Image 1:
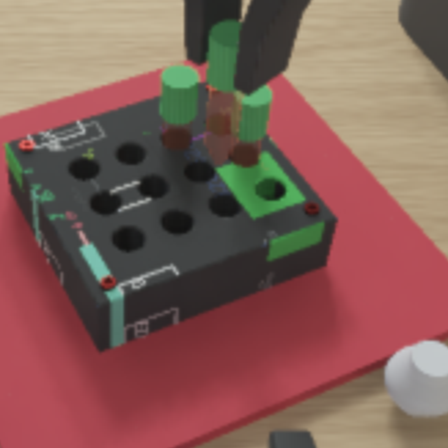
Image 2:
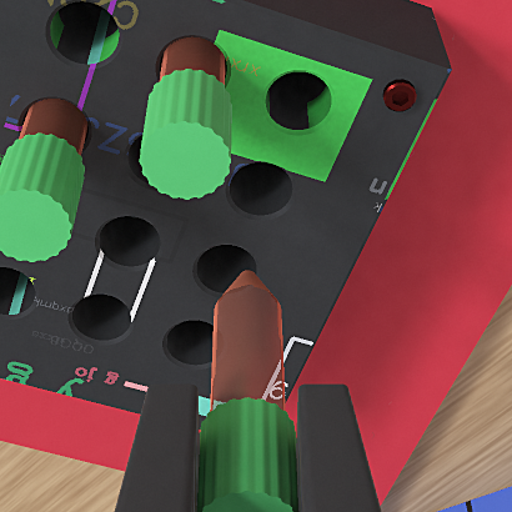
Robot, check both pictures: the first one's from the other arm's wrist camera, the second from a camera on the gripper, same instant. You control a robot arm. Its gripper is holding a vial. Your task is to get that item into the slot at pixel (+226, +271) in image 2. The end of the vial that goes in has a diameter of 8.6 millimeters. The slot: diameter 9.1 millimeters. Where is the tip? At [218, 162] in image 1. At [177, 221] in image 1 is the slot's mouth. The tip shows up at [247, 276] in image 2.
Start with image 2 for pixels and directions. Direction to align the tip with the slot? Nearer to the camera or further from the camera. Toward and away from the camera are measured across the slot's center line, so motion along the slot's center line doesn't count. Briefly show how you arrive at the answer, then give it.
Image 2: tip at [247, 276], slot at [226, 271]
Image 1: tip at [218, 162], slot at [177, 221]
Let g be the gap along the axis, d the offset away from image 2's camera, and s the offset to the right in image 2
s ≈ 3.0 mm
In image 2 it looks 0.6 mm out along the axis: 0.59 g + 0.8 d - 0.01 s = 0.6
In image 1 it looks 16.6 mm out along the axis: 0.68 g - 0.55 d - 0.49 s = 16.6
Solving: g = 17.0 mm, d = -11.8 mm
Final answer: Further
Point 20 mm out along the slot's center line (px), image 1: [181, 170]
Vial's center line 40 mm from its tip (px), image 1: [231, 42]
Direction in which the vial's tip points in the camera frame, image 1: [-0.01, 0.65, 0.76]
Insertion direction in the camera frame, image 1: [-0.01, 0.65, 0.76]
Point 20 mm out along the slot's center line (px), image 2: [224, 359]
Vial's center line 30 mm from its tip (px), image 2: [247, 439]
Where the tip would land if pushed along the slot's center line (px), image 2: [247, 206]
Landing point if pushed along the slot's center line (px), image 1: [214, 205]
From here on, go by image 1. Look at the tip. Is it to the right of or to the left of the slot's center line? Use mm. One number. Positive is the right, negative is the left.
9.8
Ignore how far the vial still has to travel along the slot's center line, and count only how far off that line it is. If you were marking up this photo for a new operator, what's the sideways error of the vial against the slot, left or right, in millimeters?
Right, 9.8 mm
